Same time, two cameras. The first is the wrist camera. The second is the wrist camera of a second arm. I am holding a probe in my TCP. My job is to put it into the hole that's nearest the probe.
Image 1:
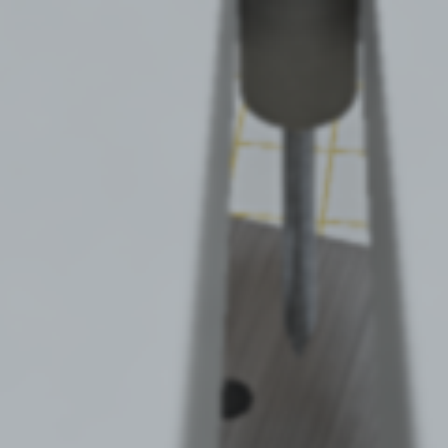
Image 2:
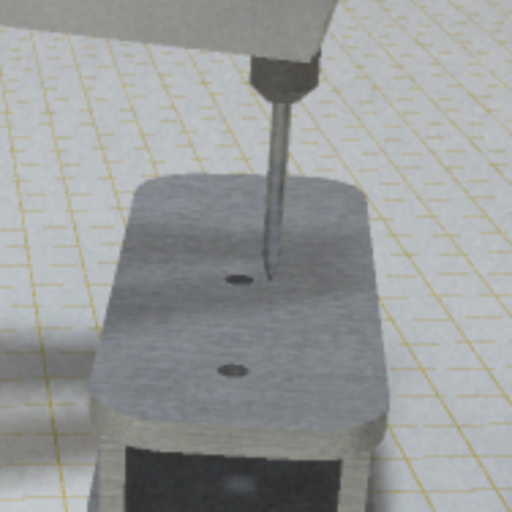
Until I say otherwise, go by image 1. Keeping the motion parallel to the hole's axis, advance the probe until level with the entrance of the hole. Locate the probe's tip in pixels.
[298, 372]

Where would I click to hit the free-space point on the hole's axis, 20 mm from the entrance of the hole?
[224, 203]

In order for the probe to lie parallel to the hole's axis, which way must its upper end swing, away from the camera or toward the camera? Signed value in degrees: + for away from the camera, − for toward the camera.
0

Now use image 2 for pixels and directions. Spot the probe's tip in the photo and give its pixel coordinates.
[269, 281]

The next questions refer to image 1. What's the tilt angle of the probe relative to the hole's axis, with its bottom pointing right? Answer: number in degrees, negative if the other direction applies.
0

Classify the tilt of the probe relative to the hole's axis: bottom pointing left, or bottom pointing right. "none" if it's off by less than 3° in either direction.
none

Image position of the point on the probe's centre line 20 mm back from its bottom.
[298, 160]

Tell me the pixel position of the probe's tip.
[298, 356]

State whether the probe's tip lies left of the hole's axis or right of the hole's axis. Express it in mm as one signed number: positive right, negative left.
+5.3

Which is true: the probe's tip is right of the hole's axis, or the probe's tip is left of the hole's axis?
right

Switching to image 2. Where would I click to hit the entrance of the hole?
[239, 279]

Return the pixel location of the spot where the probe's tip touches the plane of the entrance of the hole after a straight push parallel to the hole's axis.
[268, 293]

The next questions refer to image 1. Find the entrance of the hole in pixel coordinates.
[228, 398]

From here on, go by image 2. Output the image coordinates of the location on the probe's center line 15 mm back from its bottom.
[277, 173]

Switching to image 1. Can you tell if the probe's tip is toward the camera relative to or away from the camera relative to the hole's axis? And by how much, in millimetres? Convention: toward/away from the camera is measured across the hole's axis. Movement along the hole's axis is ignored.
away, 2.4 mm

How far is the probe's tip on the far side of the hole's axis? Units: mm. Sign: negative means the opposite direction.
+2.4

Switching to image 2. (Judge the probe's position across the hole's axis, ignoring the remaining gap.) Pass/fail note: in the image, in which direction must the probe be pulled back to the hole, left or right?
Left
